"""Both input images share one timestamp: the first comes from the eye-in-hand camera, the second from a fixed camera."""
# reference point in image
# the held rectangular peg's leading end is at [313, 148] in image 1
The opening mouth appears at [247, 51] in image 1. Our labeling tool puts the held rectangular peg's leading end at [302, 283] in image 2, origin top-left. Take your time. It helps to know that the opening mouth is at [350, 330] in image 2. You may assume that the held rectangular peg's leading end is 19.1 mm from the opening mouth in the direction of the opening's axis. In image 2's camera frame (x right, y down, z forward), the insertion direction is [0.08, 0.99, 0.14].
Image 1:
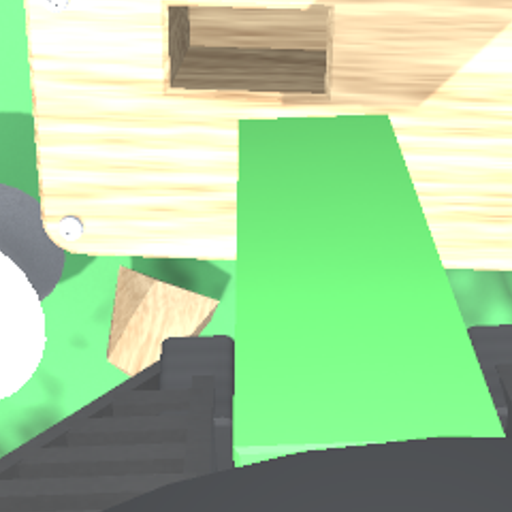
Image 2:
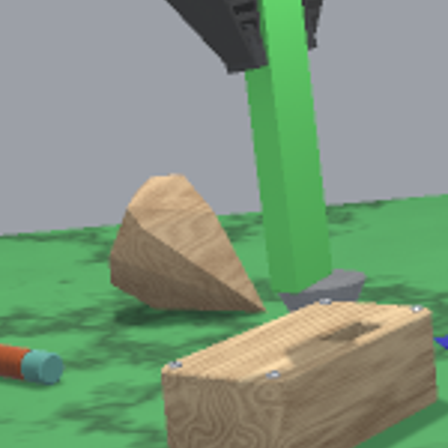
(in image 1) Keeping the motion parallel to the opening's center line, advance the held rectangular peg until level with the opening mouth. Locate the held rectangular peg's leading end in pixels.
[316, 113]
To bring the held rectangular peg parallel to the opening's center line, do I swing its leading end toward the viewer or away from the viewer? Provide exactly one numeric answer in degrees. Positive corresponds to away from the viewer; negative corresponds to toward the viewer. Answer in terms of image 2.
-4.2
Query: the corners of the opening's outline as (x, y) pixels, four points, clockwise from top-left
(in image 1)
[167, 6], [328, 11], [324, 95], [169, 90]
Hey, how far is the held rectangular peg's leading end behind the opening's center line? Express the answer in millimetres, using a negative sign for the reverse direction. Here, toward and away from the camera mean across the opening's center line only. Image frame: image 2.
-3.9
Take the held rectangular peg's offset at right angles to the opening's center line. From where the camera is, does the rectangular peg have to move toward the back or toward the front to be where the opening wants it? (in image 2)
back
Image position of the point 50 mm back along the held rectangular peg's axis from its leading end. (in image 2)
[285, 141]
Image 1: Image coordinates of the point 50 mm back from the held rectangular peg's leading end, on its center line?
[332, 269]
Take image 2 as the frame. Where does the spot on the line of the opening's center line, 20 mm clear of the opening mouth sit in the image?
[346, 274]
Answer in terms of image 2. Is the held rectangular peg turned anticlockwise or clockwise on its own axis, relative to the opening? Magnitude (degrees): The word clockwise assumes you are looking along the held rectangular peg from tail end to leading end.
anticlockwise, 2.9°
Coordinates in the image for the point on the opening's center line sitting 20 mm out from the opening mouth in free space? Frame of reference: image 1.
[237, 83]
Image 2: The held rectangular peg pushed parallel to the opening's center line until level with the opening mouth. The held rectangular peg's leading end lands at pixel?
[307, 337]
